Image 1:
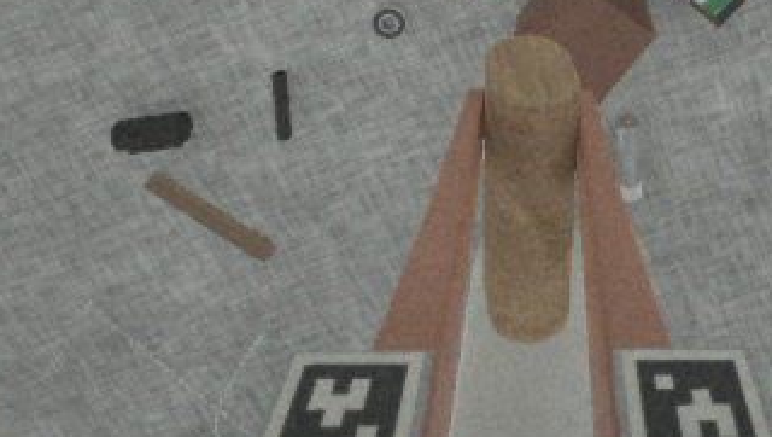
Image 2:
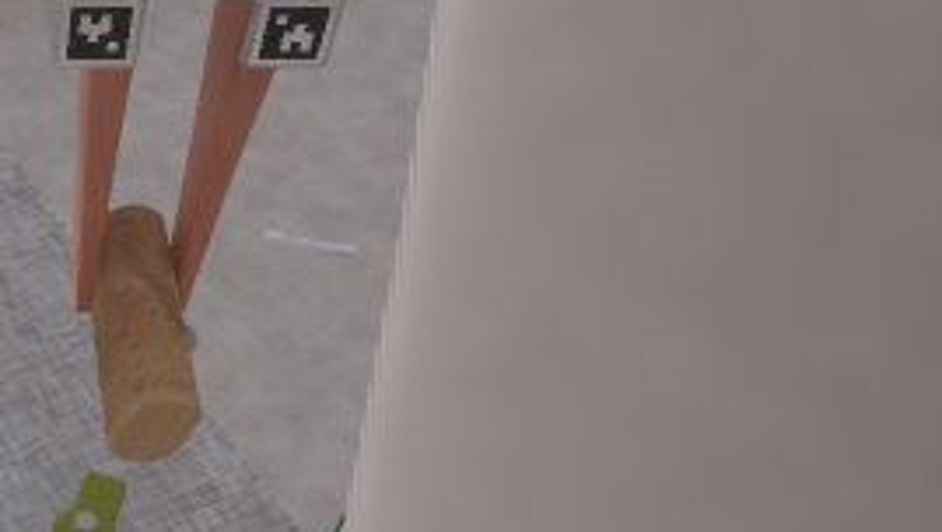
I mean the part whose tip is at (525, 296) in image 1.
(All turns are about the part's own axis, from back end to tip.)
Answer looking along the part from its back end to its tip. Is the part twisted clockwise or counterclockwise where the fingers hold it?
counterclockwise
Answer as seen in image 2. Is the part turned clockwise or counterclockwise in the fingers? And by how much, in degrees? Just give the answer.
clockwise, 11°
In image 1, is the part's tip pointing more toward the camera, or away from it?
away
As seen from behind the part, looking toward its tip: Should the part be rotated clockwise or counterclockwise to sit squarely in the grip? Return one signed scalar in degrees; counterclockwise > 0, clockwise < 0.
-11
